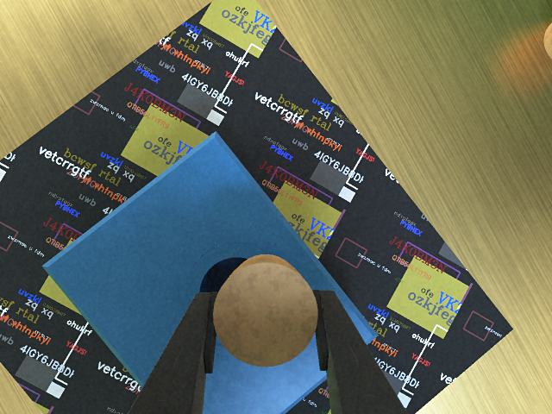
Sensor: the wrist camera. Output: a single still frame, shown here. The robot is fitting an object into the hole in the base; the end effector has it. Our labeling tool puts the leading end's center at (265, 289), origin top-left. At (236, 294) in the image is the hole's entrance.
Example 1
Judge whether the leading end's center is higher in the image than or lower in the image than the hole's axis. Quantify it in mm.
higher, 3 mm
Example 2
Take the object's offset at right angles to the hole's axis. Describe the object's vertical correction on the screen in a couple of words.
Move it down
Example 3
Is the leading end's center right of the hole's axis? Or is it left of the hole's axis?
right
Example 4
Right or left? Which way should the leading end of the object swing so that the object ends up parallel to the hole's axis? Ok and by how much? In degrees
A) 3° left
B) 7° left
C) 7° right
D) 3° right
A
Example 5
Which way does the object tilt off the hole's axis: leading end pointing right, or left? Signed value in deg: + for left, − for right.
-3
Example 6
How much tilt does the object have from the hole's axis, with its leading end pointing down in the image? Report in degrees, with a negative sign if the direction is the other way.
-2
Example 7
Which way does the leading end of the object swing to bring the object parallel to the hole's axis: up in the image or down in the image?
down
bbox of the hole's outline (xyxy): [199, 257, 273, 331]
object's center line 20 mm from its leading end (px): (265, 300)
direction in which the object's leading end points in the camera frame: [-0.04, -0.01, 1.00]
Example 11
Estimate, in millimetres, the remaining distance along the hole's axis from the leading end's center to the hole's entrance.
Can't tell exactly when looking along the axis: probably 0 to 20 mm. A side view would settle it.
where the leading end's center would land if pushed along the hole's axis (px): (263, 284)
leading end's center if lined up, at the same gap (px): (236, 299)
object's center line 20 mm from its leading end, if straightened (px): (268, 298)
